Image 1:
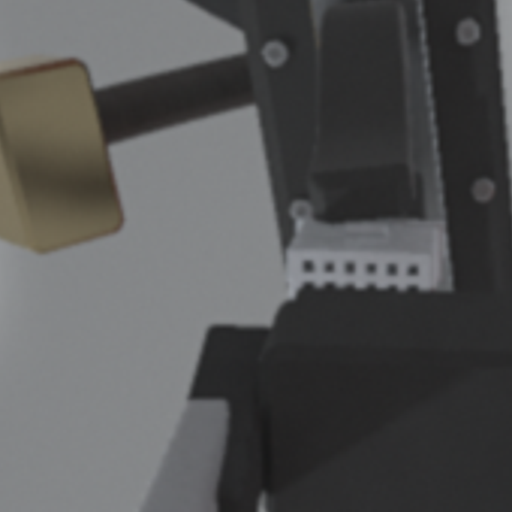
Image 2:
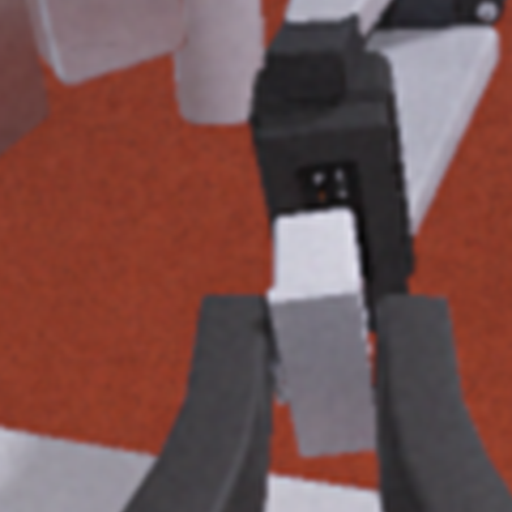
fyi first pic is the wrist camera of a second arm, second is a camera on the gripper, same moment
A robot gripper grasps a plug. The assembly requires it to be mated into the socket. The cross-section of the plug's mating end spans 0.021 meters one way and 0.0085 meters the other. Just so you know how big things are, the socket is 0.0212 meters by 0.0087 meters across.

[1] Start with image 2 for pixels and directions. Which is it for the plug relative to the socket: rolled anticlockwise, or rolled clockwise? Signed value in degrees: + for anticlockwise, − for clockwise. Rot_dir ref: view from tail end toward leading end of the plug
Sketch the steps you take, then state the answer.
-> Across its leading end, its midline runs from (288,291) to (360,283)
Matched to the socket, that would run from (288,292) to (360,282)
So it's rolled about 1° clockwise
Answer: -1
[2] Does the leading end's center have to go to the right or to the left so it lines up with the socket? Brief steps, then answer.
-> Leading end at (324,287), socket at (336,226)
Gap along the axis ≈ 28.5 mm
Pushed straight in, it lands at (324,170)
Its miss has a component of 11.7 px to the left
Scale that way ≈ 7.08 px/mm
Offset = 11.7 / 7.08 = 1.7 mm
Answer: right
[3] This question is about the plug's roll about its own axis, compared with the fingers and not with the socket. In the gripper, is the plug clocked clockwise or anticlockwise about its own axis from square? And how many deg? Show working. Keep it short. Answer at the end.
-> Across its leading end, its midline runs from (288,291) to (360,283)
Square in the fingers, that would run from (287,287) to (360,287)
So it's rolled about 7° anticlockwise
Answer: anticlockwise, 7°
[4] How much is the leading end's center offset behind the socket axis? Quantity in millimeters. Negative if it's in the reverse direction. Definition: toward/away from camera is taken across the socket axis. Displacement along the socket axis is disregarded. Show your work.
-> Image 2: leading end at (324,287), socket at (336,226)
Image 1: leading end at (360,278), socket at (423,360)
Let g be the gap along the axis, d the offset away from image 2's camera, and s the offset to the right in image 2
s ≈ -1.7 mm
In image 2 it looks 7.0 mm out along the axis: 0.52 g + 0.85 d + 0.01 s = 7.0
In image 1 it looks -9.4 mm across the axis (right is positive): 0.99 d + 0.13 s = -9.4
Solving: g = 28.6 mm, d = -9.3 mm
Answer: -9.3
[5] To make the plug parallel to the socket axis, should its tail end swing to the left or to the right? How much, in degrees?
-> left, 2°
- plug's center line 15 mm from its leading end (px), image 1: (370,249)
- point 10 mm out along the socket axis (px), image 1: (424,331)
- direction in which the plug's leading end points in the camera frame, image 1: [-0.02, 0.44, -0.90]
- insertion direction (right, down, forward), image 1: [0.03, 0.46, -0.89]
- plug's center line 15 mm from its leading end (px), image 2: (327,373)
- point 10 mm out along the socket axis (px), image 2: (337,265)
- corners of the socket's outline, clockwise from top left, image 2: (294,166), (357,158), (374,283), (317,289)
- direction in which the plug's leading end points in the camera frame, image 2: [-0.01, -0.68, 0.74]
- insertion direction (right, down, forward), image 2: [0.02, -0.65, 0.76]
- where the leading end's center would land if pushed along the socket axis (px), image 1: (347,355)
